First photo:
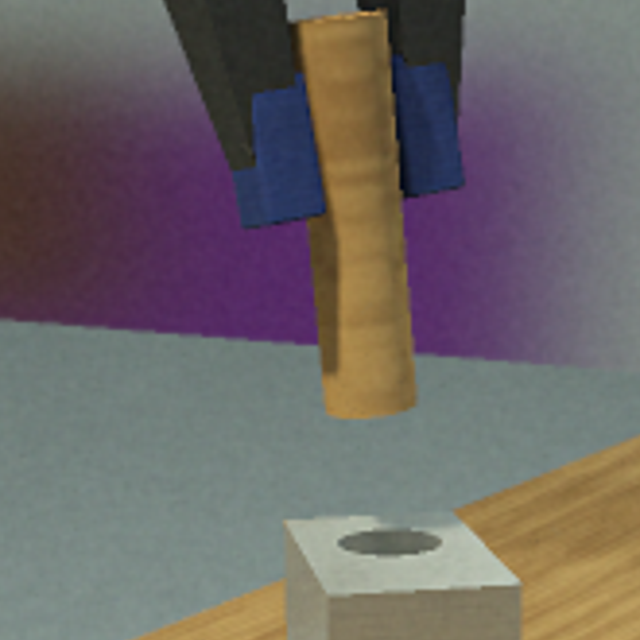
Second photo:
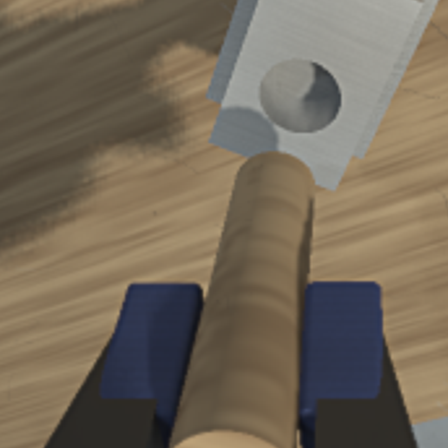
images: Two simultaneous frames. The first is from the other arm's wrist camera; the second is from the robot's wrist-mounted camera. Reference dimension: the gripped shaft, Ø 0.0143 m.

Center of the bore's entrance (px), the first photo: (389, 542)
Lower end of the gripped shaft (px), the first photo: (371, 406)
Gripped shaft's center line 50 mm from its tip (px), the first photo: (341, 71)
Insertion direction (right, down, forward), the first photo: [0.03, 0.95, 0.32]
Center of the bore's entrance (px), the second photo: (299, 97)
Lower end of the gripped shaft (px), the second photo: (275, 186)
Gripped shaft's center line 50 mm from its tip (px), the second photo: (238, 419)
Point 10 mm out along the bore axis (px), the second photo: (291, 121)
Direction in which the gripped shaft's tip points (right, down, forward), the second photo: [0.02, -0.45, 0.89]
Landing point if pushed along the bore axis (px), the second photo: (293, 131)
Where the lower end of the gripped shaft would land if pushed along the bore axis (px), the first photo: (371, 530)
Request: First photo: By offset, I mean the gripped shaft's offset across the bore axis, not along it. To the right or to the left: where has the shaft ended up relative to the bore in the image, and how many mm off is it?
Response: To the left, 2.8 mm
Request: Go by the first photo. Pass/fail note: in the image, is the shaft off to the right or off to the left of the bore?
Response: Off to the left
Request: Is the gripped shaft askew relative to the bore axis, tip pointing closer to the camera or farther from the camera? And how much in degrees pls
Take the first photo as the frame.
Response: Farther, 3°
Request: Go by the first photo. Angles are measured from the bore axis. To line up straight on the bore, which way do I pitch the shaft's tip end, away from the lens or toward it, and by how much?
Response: Toward the lens, 3°
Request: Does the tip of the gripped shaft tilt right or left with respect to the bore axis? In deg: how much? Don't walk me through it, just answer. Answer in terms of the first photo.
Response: Right, 5°
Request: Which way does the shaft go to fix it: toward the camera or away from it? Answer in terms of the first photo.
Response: Toward the camera, 7.4 mm.
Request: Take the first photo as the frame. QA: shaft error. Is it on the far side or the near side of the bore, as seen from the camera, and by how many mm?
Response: Far side, 7.4 mm
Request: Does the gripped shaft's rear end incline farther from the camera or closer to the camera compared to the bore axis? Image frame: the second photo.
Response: Closer
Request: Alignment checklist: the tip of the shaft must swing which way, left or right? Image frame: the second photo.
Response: right
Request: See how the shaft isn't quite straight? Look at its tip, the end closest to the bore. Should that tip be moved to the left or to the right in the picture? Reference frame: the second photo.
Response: Right
